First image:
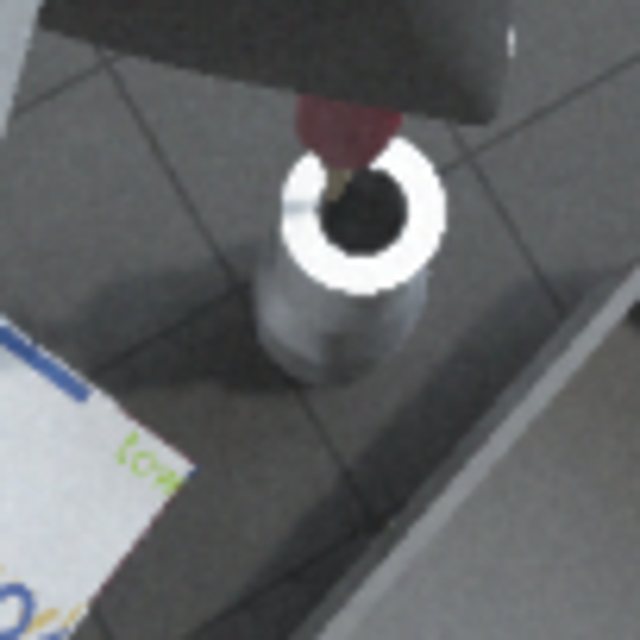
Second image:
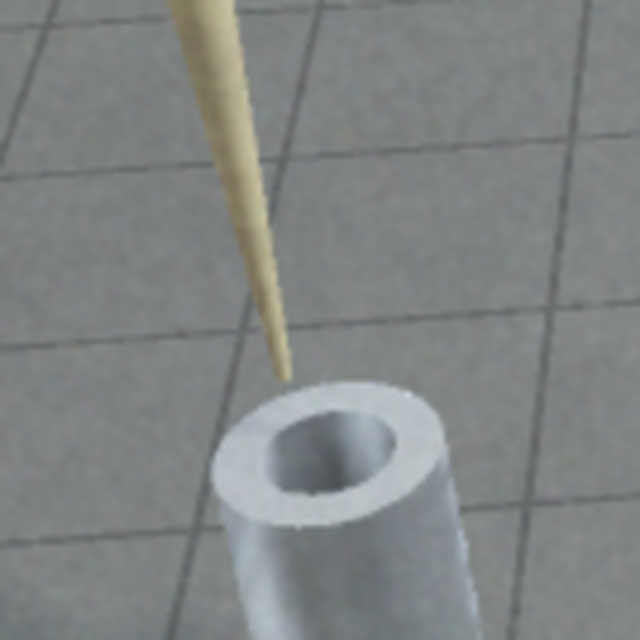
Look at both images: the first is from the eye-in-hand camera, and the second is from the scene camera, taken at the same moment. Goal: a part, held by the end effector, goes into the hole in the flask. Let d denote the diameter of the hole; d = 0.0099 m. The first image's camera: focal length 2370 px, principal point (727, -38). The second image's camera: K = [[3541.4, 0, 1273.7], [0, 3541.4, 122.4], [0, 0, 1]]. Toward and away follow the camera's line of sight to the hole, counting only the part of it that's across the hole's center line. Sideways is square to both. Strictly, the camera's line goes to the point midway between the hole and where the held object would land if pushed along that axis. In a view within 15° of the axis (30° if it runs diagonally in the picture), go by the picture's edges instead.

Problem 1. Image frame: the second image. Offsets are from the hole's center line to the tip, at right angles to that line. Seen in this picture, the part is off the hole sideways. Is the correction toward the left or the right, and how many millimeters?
Toward the right, 2 mm
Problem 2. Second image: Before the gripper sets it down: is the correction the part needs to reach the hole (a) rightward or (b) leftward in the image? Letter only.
a
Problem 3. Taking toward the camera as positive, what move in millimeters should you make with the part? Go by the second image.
3 mm
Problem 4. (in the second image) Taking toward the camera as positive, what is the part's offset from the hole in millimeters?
-3 mm
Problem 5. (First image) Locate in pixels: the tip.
(331, 196)
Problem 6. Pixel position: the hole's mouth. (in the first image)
(363, 211)
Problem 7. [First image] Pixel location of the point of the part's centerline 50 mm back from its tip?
(348, 114)
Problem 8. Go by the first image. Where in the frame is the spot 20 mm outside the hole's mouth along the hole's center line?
(371, 184)
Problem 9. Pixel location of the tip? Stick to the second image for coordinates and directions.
(284, 377)
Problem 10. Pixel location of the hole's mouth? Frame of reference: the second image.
(328, 452)
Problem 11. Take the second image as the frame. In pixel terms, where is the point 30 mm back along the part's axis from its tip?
(208, 36)
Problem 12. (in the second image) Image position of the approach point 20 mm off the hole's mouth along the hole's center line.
(280, 234)
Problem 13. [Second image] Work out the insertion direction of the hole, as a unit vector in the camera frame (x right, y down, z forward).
[0.02, 0.83, 0.56]
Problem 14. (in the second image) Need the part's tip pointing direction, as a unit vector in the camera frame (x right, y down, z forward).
[0.02, 0.83, 0.56]
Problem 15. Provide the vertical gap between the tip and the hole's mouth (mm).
6 mm
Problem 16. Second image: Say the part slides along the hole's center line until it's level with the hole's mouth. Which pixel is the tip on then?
(297, 435)
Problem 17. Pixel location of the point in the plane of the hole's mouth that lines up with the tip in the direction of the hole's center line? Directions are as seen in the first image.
(330, 204)
